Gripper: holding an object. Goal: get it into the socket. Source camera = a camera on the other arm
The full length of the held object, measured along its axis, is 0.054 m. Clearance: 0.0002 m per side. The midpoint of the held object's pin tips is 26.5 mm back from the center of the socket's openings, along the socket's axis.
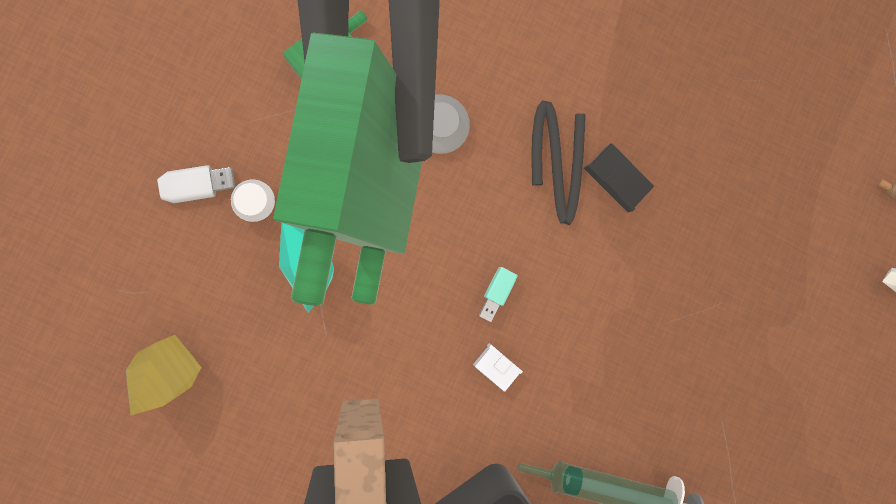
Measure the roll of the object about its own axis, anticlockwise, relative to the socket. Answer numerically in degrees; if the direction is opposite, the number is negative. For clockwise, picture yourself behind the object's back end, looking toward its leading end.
-18
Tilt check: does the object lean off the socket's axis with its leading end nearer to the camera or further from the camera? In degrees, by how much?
further, 4°
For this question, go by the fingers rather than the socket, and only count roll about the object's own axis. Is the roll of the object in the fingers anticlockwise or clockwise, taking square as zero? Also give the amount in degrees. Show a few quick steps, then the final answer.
Across its leading end, its midline runs from (326, 300) to (351, 305)
Square in the fingers, that would run from (329, 300) to (348, 305)
So it's rolled about 23° anticlockwise
Answer: anticlockwise, 23°
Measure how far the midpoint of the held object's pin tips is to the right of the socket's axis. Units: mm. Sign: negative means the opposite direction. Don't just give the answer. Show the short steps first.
Leading end at (338, 303), socket at (359, 416)
Gap along the axis ≈ 26.5 mm
Pushed straight in, it lands at (341, 415)
Its miss has a component of 18.1 px to the left
Scale that way ≈ 4.33 px/mm
Offset = 18.1 / 4.33 = 4.2 mm
Answer: -4.2
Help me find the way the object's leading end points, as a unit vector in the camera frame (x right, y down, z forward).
[-0.18, 0.98, -0.06]
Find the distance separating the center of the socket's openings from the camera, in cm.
14.2 cm
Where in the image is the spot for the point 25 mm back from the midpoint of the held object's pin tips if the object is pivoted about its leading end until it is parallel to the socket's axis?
(335, 200)
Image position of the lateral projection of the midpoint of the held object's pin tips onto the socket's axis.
(356, 302)
